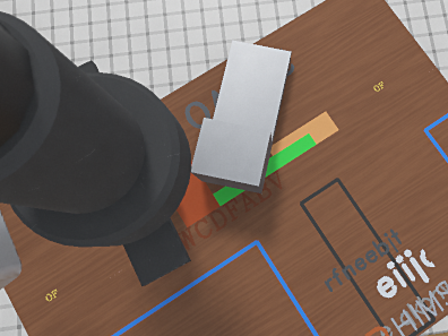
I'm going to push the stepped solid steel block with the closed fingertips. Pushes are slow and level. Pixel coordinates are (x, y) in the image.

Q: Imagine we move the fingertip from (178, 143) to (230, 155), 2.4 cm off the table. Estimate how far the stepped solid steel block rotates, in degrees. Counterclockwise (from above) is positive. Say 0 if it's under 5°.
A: 23

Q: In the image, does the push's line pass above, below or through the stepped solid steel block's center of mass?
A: Below it

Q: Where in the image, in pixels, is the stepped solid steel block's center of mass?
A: (241, 130)

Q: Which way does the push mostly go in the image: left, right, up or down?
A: right
